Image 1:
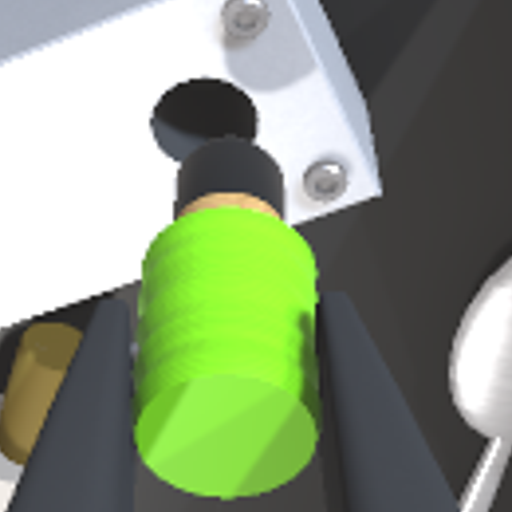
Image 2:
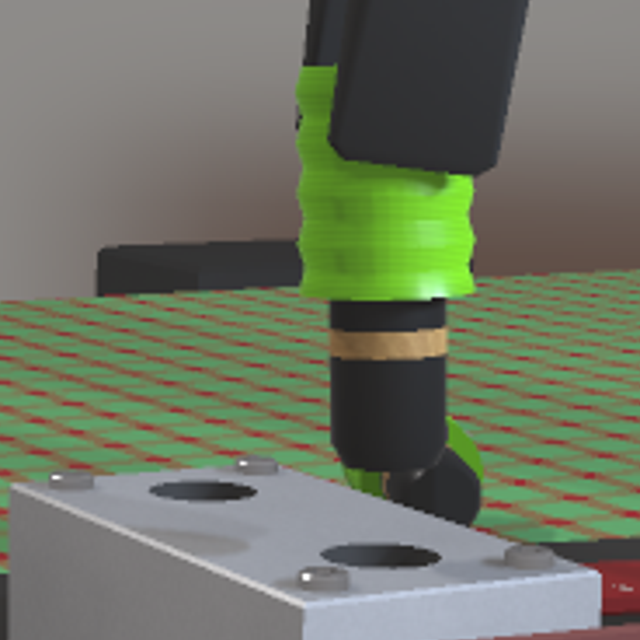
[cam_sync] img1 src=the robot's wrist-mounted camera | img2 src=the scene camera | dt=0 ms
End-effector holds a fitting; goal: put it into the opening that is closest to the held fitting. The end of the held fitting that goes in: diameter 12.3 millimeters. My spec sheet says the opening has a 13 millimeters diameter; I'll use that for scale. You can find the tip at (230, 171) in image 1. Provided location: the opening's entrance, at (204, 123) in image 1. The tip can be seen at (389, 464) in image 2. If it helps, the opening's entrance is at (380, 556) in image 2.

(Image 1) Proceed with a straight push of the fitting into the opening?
No. Swing the fitting's back end 2° right and 2° to the near side, pivoting on its tip. Move the fitting 2.8 mm left. Then push it straight in.
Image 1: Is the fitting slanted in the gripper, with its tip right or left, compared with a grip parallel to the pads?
Right
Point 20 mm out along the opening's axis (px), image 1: (207, 224)
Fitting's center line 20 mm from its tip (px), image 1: (228, 287)
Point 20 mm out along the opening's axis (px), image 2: (386, 369)
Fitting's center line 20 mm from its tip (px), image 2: (386, 273)
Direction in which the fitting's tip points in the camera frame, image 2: [0.02, 0.99, 0.13]
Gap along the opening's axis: 10.3 mm
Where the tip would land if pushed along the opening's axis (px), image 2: (387, 561)
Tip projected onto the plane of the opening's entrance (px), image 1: (227, 121)
